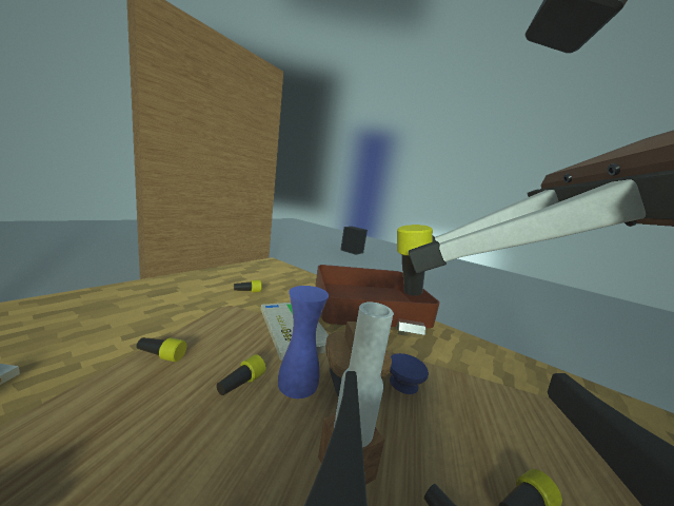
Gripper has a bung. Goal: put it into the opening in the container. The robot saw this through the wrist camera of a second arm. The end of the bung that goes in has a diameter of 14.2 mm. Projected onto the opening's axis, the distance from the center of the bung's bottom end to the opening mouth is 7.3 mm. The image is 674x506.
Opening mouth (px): (376, 309)
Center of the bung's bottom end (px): (413, 291)
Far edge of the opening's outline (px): (378, 304)
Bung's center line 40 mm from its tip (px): (414, 228)
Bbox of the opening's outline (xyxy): [363, 303, 389, 315]
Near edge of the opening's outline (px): (374, 314)
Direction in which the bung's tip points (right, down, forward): [0.07, 0.96, 0.29]
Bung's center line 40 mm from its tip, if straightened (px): (427, 228)
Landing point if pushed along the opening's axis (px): (410, 302)
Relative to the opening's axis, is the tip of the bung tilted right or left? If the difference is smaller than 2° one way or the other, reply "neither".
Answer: Right
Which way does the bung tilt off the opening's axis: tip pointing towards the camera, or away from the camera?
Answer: Away
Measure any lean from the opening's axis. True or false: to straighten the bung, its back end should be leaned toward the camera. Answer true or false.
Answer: false
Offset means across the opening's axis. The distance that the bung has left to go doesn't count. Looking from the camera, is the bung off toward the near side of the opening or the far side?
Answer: Far side
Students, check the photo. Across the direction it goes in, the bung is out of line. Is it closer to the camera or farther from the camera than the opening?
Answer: Farther
